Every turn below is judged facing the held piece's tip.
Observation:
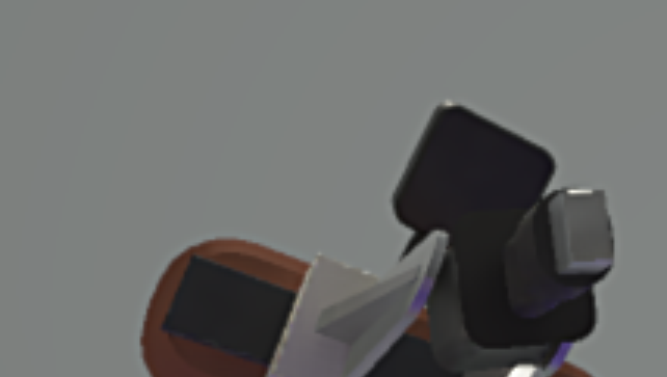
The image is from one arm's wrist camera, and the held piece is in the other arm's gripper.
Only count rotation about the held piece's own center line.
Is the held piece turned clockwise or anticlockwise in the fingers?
Anticlockwise

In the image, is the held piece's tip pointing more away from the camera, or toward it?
Toward

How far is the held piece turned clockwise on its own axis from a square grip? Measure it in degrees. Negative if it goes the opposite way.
-26
